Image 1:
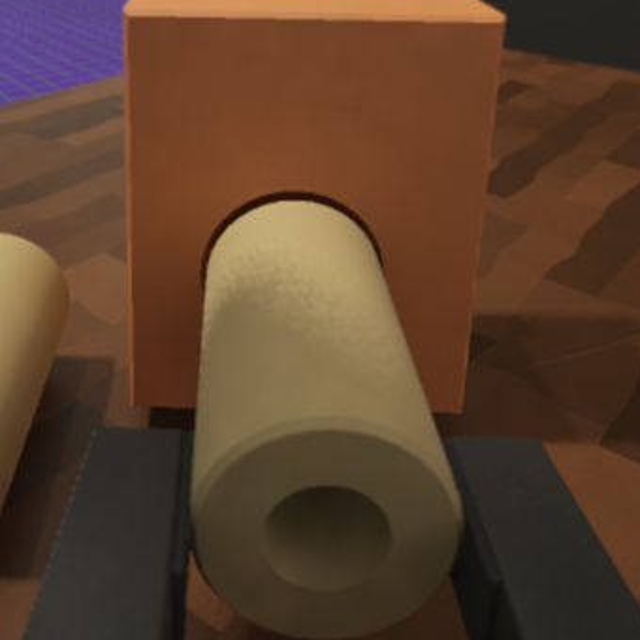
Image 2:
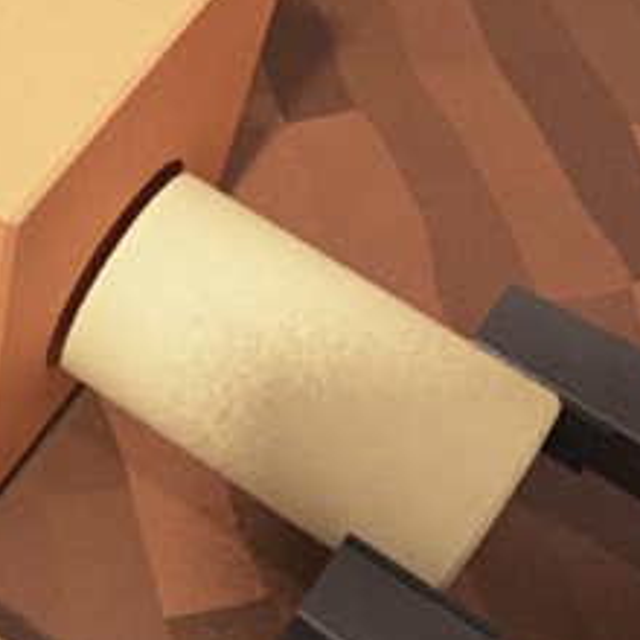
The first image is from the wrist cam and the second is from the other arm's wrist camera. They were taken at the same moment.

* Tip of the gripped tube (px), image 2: (127, 272)
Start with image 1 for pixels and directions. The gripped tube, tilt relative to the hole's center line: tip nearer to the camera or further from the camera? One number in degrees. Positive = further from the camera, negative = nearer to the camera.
0
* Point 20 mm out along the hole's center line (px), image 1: (303, 357)
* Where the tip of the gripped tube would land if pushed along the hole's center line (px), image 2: (116, 265)
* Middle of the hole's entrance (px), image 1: (291, 275)
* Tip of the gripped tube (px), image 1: (292, 280)
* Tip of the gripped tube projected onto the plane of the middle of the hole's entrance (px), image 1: (292, 275)
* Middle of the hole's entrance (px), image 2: (116, 265)
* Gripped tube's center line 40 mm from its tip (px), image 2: (447, 475)
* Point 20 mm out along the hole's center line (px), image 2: (270, 362)
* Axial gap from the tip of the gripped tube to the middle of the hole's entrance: 1 mm
